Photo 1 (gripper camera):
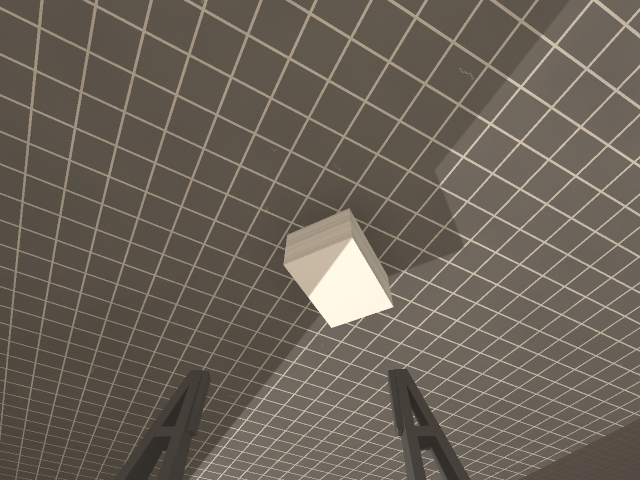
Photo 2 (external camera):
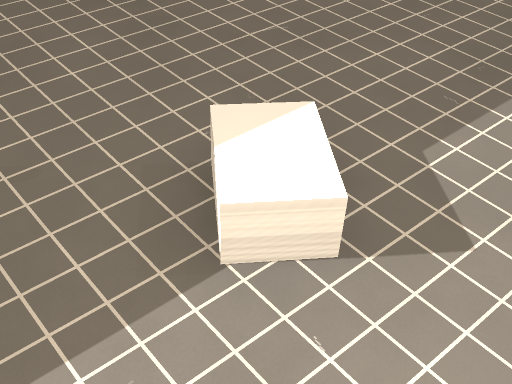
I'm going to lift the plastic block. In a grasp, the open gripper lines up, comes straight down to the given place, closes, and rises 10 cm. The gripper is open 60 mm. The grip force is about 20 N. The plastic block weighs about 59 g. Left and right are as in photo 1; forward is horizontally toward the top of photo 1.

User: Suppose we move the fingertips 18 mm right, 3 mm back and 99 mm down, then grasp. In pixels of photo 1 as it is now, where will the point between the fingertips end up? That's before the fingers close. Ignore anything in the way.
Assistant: (340, 216)

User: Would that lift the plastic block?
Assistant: No
